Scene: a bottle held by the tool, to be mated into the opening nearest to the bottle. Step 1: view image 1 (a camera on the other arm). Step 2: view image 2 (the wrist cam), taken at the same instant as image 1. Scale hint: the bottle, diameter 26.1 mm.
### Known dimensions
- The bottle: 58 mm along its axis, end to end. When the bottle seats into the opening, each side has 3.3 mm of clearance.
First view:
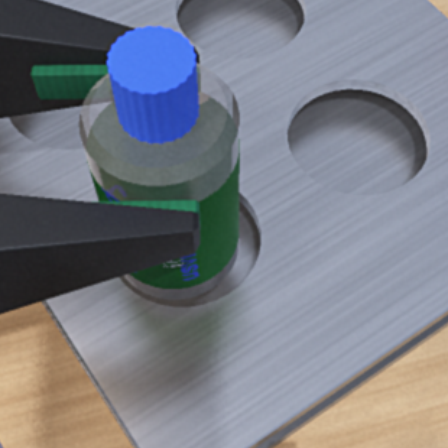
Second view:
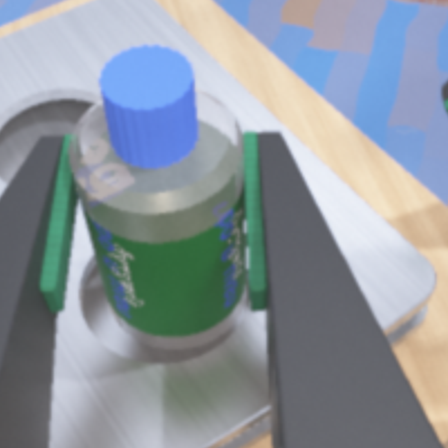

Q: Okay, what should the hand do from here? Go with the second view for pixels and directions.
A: Shift the bottle 0.24 cm to the left. Then guide it straight in.
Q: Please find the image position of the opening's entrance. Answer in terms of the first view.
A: (184, 237)
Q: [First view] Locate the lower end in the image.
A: (177, 247)
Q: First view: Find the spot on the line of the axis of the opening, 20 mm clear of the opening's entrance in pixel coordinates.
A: (178, 185)
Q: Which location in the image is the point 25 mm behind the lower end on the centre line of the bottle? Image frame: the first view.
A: (168, 182)
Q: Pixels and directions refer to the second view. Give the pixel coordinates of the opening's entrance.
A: (163, 288)
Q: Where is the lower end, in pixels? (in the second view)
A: (177, 294)
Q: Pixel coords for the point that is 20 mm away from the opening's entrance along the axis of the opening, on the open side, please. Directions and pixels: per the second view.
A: (153, 229)
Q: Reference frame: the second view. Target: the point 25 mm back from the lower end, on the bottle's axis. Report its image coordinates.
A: (166, 218)
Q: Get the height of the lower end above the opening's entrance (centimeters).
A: 0.02
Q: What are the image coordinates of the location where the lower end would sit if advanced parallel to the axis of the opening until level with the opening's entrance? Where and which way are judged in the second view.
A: (177, 294)
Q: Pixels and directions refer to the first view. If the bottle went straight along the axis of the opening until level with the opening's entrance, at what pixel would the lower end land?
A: (177, 248)
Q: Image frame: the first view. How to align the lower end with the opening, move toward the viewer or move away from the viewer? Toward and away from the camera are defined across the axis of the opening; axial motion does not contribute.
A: Away
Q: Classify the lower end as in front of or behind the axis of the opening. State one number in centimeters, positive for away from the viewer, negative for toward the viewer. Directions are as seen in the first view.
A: -0.24
